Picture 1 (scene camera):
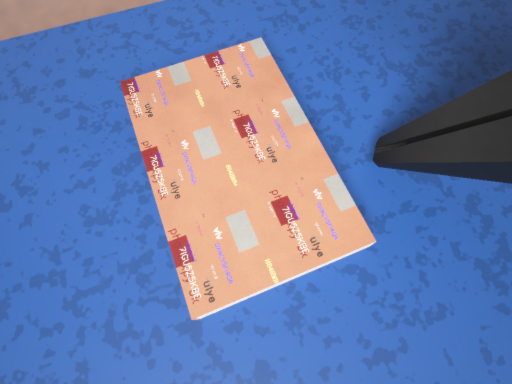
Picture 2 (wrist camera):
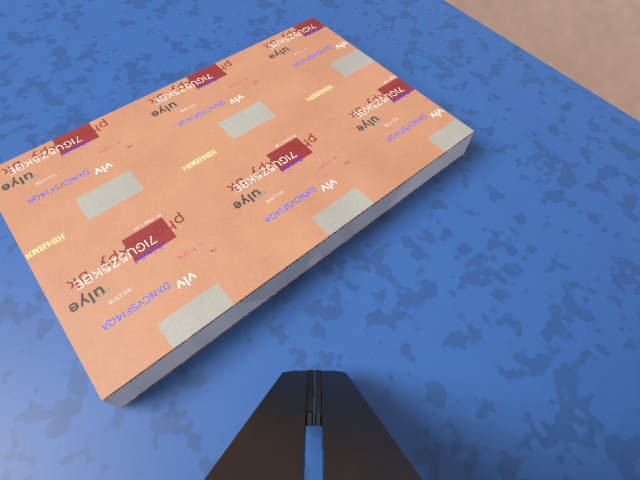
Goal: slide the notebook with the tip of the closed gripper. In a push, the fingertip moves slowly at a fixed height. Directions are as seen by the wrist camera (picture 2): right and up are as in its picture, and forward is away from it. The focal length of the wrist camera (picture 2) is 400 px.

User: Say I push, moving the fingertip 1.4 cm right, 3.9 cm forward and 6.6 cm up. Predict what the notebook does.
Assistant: It slides, and turns counterclockwise by about 15° (seen from above).
